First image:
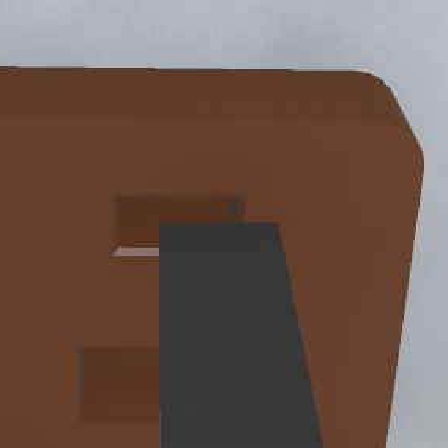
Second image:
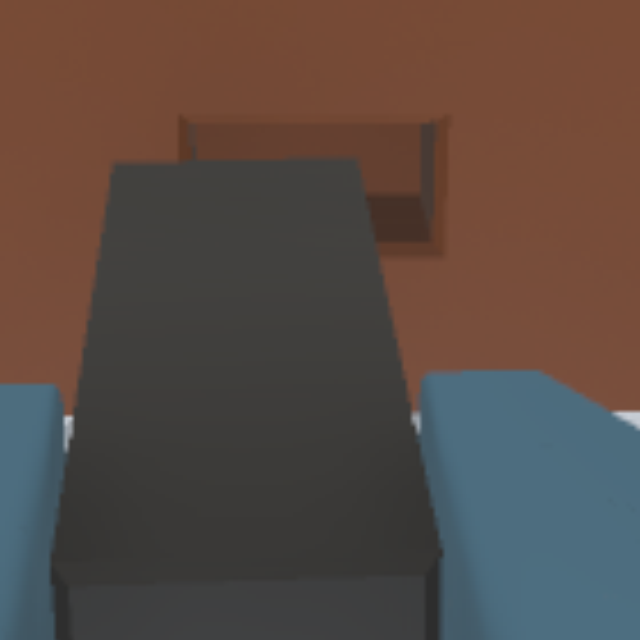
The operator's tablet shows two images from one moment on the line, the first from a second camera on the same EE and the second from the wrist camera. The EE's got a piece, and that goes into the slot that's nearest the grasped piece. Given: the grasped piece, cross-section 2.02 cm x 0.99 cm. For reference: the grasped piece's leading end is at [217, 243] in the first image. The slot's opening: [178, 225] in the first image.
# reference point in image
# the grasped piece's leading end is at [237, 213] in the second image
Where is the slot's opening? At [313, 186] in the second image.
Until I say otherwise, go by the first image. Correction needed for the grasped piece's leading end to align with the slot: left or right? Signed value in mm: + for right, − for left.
-6.6

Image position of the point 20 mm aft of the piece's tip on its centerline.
[224, 317]

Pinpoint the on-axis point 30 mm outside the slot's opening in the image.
[184, 338]

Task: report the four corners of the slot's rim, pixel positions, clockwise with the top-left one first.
[118, 199], [238, 200], [235, 251], [118, 250]

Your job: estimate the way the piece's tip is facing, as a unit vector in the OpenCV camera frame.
[0.00, -0.37, 0.93]

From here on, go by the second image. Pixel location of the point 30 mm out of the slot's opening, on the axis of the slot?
[326, 303]

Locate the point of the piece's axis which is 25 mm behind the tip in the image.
[240, 319]

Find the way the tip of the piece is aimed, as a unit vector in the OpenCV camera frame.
[-0.06, -0.44, 0.90]

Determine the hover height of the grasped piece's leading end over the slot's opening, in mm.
6.1

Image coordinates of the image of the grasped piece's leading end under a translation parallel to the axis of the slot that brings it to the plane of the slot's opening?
[237, 192]

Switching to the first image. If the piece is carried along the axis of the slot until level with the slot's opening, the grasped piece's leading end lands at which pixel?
[215, 223]
